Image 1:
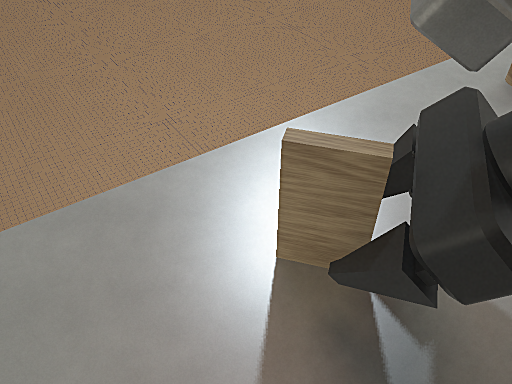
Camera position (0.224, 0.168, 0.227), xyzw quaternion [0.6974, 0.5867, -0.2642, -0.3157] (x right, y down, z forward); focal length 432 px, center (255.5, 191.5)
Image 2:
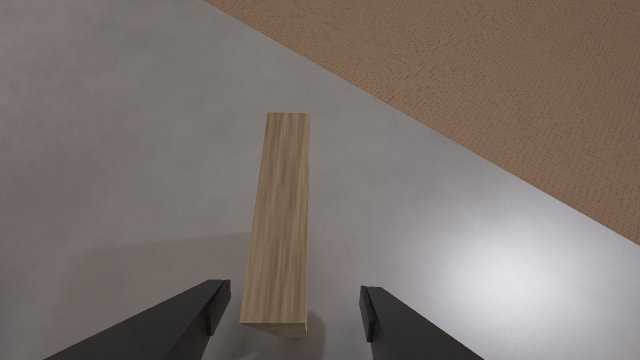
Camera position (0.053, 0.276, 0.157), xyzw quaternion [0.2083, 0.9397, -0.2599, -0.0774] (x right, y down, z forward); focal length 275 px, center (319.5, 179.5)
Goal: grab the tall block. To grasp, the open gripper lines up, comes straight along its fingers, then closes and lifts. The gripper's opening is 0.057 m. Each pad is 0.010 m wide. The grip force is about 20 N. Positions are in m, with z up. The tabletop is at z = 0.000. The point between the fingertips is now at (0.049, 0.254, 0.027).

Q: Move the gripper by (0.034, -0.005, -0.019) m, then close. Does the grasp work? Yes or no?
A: No

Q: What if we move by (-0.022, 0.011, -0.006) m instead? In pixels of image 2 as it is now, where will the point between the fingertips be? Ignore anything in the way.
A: (348, 294)

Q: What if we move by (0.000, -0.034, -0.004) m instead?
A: (269, 228)

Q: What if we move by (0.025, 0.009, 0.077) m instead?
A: (163, 329)

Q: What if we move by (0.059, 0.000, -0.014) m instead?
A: (169, 359)

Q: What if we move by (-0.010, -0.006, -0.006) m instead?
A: (311, 272)

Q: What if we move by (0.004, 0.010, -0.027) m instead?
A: (298, 323)
